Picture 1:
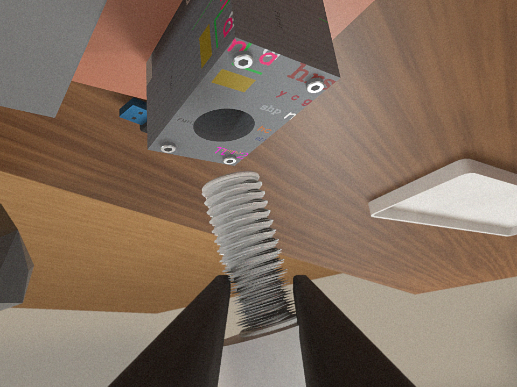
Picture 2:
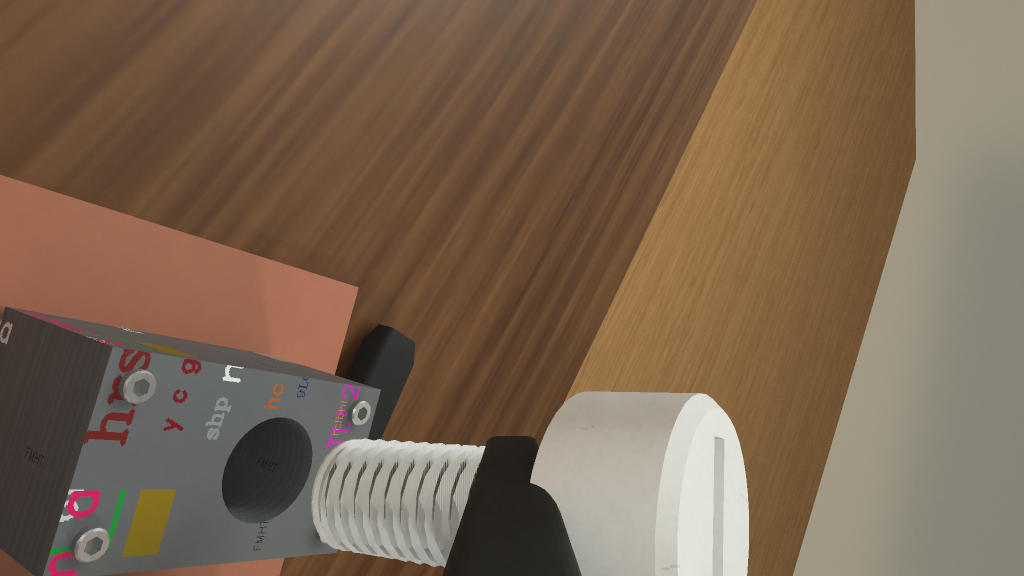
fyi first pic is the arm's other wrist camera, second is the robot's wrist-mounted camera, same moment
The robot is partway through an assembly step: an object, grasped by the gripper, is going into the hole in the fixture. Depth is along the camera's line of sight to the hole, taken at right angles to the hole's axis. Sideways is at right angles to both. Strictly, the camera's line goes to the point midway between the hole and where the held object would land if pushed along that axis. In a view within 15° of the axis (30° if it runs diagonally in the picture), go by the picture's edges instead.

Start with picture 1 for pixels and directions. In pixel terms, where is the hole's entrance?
(224,126)
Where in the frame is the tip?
(230,181)
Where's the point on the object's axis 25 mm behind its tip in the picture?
(250,255)
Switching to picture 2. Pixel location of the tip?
(348,493)
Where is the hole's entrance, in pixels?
(269,470)
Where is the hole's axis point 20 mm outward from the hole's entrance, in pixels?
(340,502)
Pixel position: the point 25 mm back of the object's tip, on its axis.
(462,506)
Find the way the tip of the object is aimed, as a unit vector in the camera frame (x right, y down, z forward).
[-0.86, 0.05, 0.51]
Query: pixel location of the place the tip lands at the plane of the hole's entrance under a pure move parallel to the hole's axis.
(279,462)
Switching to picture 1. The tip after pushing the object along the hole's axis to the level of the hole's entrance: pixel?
(225,129)
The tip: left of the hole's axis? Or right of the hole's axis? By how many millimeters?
0 mm
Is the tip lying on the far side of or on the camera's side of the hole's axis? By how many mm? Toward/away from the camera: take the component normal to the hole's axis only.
2 mm to the far side
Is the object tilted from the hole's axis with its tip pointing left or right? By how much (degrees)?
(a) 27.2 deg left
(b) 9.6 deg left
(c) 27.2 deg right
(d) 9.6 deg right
b
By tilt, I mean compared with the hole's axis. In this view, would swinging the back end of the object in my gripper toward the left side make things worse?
No
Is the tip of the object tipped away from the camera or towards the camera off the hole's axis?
towards
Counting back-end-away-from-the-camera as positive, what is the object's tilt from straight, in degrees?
7.9 degrees
